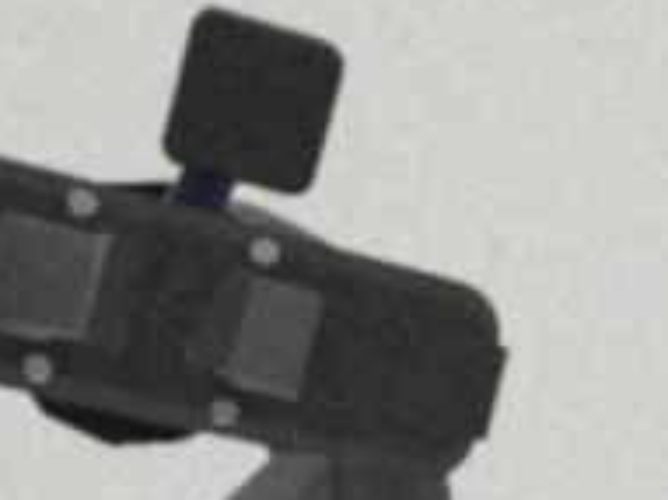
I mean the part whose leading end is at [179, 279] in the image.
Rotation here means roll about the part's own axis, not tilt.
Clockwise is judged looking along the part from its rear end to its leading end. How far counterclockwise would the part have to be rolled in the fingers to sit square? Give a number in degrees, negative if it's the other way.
-19
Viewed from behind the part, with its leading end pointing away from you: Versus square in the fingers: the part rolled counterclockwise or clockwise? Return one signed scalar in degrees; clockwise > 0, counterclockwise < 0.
-19
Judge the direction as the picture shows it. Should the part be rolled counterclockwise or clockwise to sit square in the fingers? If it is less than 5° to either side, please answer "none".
counterclockwise
